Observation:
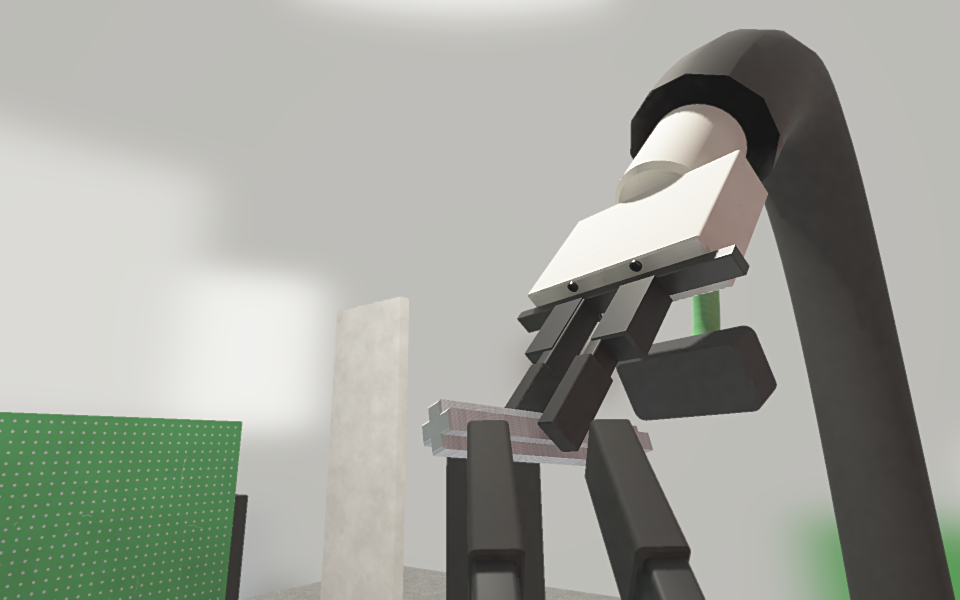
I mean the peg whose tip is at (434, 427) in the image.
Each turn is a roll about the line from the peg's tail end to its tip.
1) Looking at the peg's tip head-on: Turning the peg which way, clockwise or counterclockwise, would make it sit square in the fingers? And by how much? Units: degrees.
Clockwise, 16.5°
